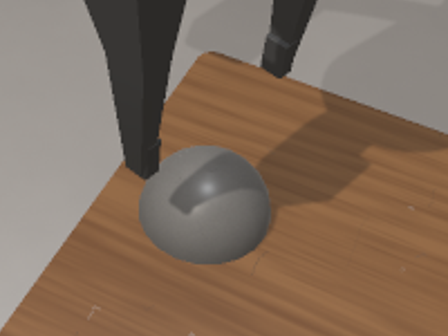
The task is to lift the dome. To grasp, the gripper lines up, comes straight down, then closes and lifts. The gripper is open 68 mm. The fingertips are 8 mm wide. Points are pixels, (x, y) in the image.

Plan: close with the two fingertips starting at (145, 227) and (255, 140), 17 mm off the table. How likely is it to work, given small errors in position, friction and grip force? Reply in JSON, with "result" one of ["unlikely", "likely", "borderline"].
{"result": "unlikely"}
